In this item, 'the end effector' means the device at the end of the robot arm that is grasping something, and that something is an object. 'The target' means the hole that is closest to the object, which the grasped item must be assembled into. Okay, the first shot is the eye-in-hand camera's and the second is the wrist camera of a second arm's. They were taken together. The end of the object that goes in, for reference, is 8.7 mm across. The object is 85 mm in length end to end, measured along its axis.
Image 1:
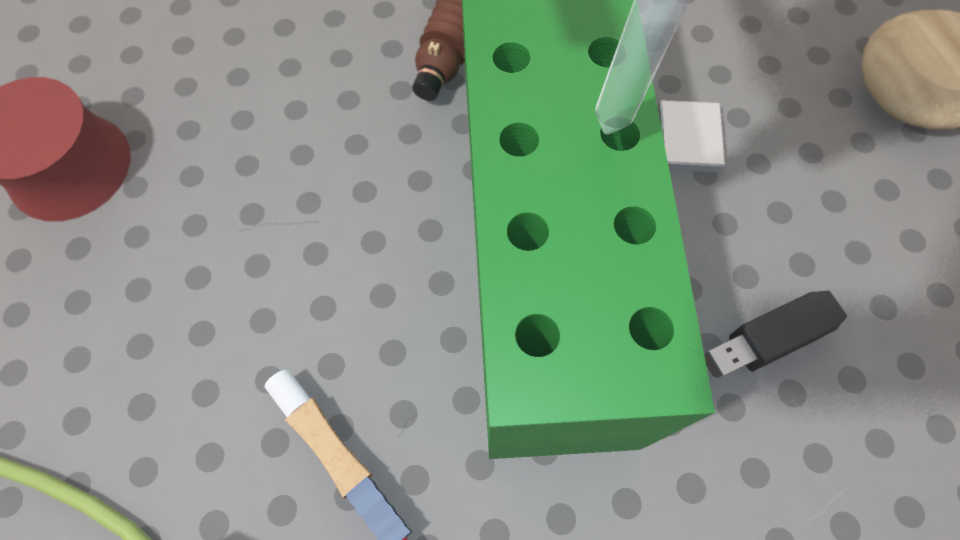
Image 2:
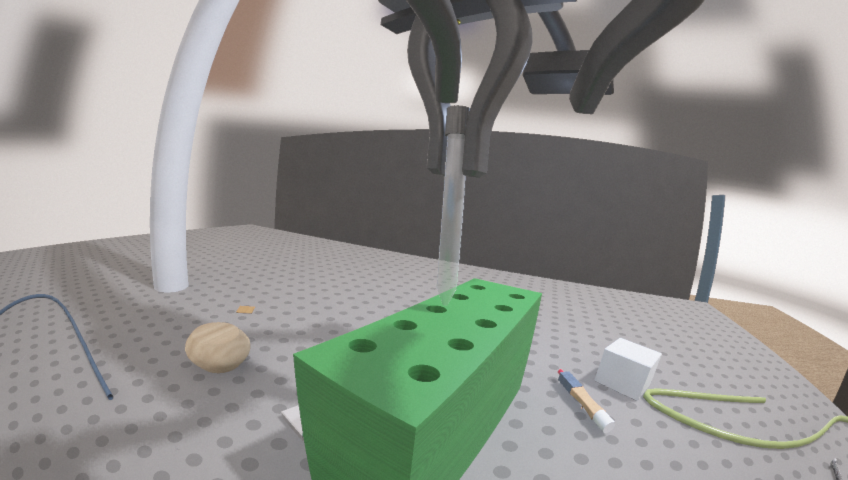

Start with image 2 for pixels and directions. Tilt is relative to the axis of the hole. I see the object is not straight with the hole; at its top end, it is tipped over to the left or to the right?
It is tipped to the left.

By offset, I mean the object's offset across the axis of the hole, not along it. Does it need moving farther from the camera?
Yes.

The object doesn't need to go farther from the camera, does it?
Yes, it does.

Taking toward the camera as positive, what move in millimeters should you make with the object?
-1.0 mm

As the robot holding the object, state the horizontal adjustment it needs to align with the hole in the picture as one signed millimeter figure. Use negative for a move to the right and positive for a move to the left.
+3.5 mm

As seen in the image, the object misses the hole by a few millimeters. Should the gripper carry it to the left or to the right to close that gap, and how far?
To the left, 3.5 mm

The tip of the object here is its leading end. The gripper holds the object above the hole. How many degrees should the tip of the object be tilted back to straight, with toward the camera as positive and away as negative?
-3°
